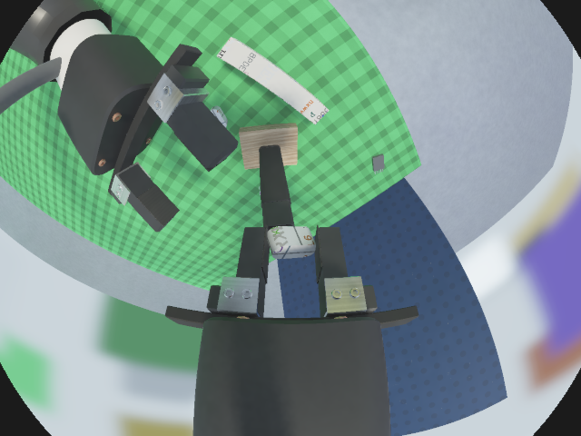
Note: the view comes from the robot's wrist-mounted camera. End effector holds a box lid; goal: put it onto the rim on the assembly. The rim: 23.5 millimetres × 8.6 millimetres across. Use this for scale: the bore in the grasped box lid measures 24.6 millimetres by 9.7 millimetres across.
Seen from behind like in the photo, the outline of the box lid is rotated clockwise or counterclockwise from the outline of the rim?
clockwise
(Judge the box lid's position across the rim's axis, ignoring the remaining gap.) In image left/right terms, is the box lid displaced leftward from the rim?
No
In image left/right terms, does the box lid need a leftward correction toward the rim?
Yes
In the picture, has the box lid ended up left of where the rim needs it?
No
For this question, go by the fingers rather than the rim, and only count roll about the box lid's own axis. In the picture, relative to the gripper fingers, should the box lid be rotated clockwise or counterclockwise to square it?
It should be rotated counterclockwise.
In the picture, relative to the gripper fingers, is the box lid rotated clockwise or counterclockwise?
It's rotated clockwise.
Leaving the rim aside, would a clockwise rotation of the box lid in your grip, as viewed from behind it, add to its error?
Yes
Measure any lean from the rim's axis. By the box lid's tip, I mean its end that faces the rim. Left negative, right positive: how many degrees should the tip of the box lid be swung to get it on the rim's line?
10°
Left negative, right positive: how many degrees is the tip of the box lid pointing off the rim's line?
-10°
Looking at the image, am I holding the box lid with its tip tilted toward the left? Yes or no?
Yes
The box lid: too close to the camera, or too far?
Too close
